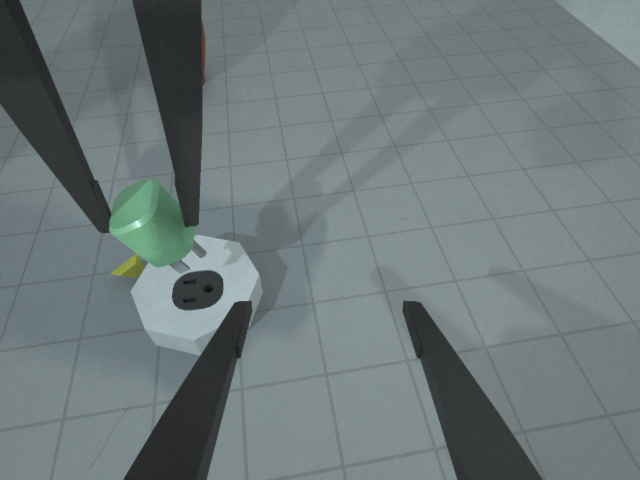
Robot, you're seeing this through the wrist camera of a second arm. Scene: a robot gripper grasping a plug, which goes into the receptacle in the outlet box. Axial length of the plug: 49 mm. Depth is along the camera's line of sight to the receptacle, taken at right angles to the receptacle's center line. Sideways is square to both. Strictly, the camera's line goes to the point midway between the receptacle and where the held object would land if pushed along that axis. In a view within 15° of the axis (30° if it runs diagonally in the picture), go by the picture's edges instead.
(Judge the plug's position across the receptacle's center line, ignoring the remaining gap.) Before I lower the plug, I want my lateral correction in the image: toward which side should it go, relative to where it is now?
The left.
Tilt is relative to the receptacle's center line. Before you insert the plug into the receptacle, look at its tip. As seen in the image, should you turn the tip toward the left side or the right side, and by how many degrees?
The left side, 19.3 degrees
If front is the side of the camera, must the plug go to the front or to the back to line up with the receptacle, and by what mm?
To the front, 1.7 mm.
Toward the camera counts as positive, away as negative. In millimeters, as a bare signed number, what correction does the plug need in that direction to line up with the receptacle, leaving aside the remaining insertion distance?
1.7
